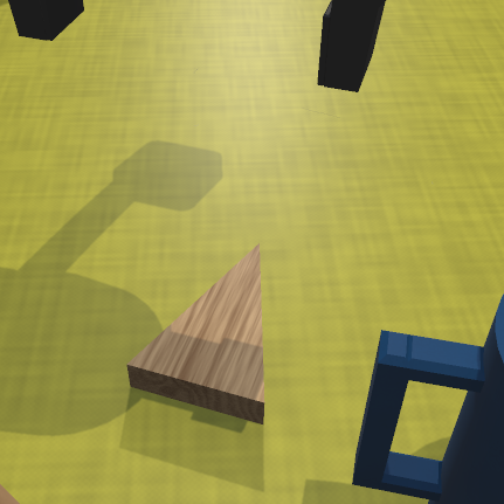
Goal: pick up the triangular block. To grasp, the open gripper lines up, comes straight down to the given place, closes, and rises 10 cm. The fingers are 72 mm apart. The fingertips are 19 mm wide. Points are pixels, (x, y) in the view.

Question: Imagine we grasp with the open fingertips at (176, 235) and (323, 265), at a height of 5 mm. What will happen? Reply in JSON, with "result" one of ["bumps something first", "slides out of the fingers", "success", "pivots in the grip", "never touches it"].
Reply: {"result": "success"}
